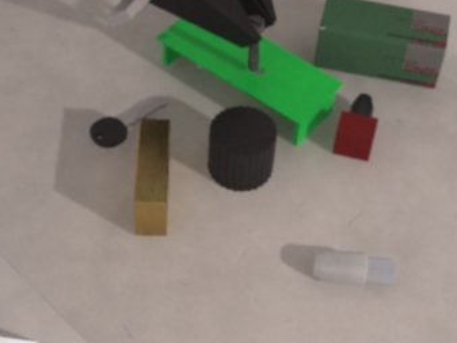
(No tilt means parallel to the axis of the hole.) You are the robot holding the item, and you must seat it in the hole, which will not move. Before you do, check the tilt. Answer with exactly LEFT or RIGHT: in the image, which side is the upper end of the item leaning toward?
LEFT

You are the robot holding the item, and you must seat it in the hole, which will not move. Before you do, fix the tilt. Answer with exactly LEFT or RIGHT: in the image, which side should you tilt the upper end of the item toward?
RIGHT

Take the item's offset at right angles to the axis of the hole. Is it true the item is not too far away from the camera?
Yes

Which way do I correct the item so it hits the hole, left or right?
right

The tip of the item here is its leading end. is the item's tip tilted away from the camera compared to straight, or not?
yes
